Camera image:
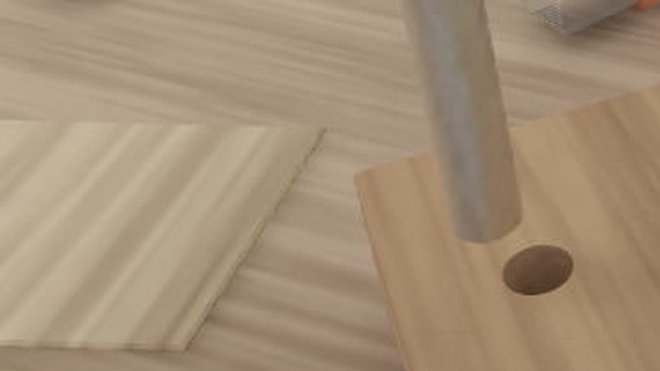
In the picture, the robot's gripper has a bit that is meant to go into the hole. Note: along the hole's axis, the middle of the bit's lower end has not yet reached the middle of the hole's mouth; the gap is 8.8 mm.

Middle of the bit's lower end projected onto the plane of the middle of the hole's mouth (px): [500, 291]
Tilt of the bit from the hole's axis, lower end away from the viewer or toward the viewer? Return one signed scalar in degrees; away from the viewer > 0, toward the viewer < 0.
-1
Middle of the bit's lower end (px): [488, 223]
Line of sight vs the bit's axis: 51°
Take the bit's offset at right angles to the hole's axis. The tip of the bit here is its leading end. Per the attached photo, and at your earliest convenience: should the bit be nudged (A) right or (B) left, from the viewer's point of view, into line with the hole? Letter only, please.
A
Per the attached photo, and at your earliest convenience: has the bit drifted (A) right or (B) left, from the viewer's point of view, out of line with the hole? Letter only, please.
B
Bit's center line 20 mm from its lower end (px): [452, 46]
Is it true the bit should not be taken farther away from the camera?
No
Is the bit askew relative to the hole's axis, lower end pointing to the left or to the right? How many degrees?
Right, 1°
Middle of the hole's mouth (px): [538, 269]
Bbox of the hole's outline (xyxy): [502, 245, 573, 295]
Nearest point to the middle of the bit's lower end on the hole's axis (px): [528, 202]
